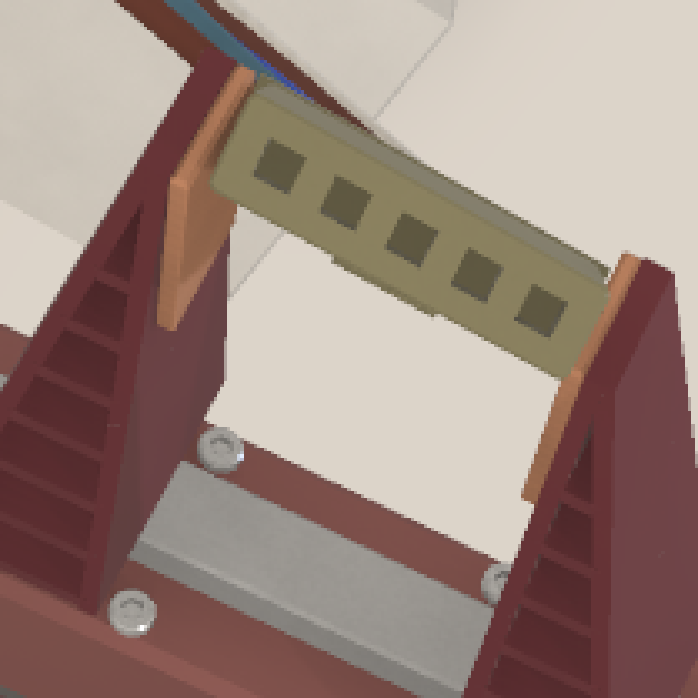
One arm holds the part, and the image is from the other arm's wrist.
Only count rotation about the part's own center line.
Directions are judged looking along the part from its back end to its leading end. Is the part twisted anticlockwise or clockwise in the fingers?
anticlockwise
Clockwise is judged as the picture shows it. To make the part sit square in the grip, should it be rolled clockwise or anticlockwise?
anticlockwise
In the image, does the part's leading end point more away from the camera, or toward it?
toward
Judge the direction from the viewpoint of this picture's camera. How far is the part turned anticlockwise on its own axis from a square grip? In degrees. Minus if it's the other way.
-3.8
